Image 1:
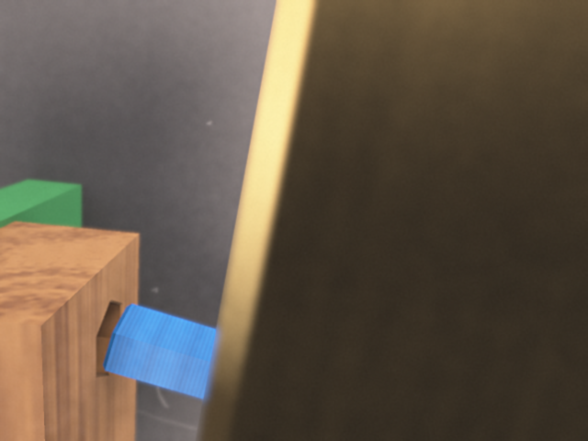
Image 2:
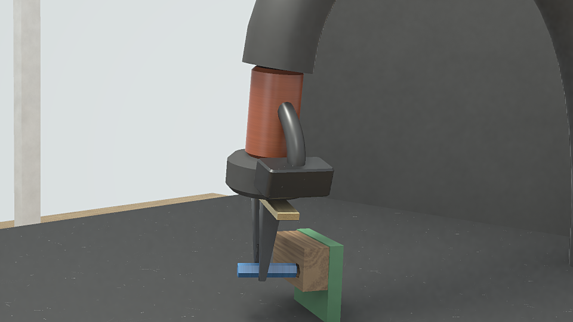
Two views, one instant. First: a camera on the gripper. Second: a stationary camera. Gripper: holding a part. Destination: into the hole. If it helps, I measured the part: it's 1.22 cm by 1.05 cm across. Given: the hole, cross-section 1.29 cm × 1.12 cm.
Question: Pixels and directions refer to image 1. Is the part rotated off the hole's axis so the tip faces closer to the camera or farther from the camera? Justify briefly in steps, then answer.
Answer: If it were straight, the part would be seen about 74° from end-on
It's seen about 80° from end-on
Its rear end leans 80 - 74 = 6° farther from the camera, so its tip points closer to the camera
Answer: Closer

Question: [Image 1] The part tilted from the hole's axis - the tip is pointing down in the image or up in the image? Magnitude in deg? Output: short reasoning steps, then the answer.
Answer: Tip at (117,337)
10 mm back along its center line: (177,355)
If it were straight, that would be at (180,342)
The difference has a component of 12.5 px down in the image
At about 6.46 px/mm, that's 12.5 / 6.46 = 1.9 mm
Its rear end leans asin(1.9 / 10) = 11° that way, so its tip points up in the image
Answer: Up, 11°

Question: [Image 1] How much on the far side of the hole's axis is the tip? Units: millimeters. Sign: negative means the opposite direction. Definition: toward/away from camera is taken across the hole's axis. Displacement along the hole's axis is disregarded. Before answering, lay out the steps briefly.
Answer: Image 1: tip at (117,337), hole at (110,338)
Image 2: tip at (295,270), hole at (297,270)
Let g be the gap along the axis, d the offset away from image 1's camera, and s the offset downward in image 1
s ≈ -0.3 mm
In image 1 it looks 1.1 mm out along the axis: 0.96 g + 0.29 d = 1.1
In image 2 it looks -0.3 mm across the axis (down is positive): 0.69 d - 0.72 s = -0.3
Solving: g = 1.4 mm, d = -0.7 mm
Answer: -0.7

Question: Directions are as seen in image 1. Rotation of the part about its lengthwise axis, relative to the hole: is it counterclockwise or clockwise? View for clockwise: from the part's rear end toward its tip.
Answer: Clockwise
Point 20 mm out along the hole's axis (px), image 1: (234,349)
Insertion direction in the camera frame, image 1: [-0.99, -0.10, -0.03]
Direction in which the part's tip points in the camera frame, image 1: [-0.95, -0.31, -0.07]
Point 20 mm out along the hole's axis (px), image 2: (274,272)
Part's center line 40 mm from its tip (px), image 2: (248,270)
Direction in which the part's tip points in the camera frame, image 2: [0.99, 0.03, 0.16]
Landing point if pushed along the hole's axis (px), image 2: (297,270)
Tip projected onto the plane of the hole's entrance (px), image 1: (109,336)

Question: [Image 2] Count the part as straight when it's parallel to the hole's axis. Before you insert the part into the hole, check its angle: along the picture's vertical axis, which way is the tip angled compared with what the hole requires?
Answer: Down

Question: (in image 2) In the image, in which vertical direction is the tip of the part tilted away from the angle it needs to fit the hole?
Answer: Down
